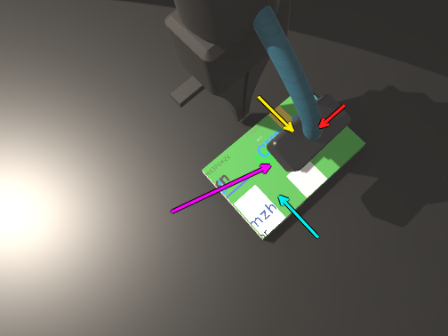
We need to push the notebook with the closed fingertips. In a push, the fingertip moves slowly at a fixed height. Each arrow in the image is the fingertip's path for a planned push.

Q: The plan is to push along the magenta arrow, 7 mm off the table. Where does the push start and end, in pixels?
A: From [172, 211] to [269, 166]

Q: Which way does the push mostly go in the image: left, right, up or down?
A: right

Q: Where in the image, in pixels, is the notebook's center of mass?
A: [284, 158]

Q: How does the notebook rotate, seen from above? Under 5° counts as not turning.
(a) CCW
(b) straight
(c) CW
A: b
